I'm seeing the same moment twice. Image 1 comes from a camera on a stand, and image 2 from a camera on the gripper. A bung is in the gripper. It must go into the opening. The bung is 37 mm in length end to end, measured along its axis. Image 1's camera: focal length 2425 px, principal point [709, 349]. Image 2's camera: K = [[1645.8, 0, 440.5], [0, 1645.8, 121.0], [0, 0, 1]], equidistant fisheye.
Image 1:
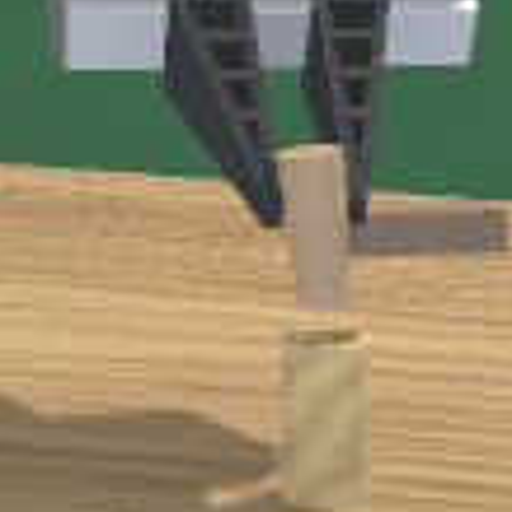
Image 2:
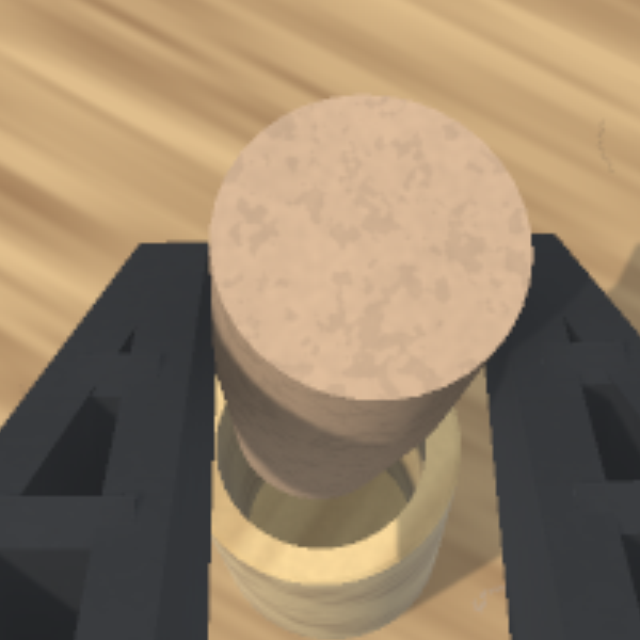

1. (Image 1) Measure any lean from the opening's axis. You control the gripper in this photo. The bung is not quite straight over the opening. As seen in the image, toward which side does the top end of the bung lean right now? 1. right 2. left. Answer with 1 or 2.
2
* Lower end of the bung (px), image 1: [325, 302]
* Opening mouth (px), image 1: [325, 336]
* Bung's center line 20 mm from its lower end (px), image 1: [316, 222]
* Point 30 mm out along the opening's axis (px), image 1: [324, 216]
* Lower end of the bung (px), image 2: [316, 418]
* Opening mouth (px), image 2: [320, 445]
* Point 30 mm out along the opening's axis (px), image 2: [307, 332]
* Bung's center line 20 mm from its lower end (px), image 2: [341, 340]
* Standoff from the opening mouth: 8.6 mm
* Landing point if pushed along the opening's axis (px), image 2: [319, 445]
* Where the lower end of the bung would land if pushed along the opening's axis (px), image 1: [325, 336]
